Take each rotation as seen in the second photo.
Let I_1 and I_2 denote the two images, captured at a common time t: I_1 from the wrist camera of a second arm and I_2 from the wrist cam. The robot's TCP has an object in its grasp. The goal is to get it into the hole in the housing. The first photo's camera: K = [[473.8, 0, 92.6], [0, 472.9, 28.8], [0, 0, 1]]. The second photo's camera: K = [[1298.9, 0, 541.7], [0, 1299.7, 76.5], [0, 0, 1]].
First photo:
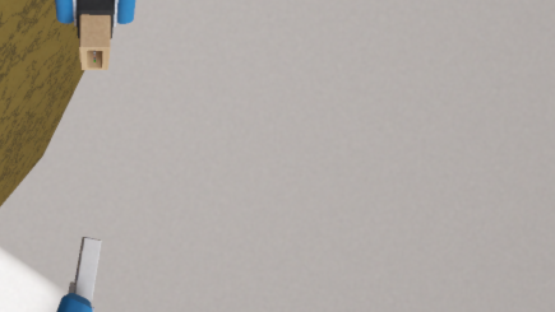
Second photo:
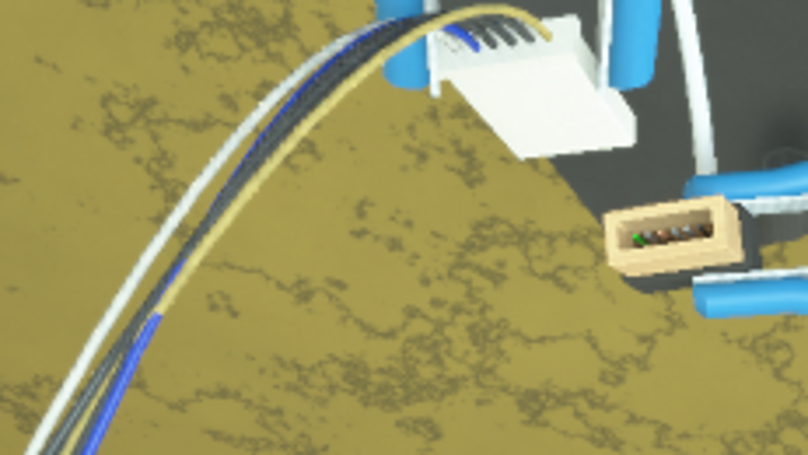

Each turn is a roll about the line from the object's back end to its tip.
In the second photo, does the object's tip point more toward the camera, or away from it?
away
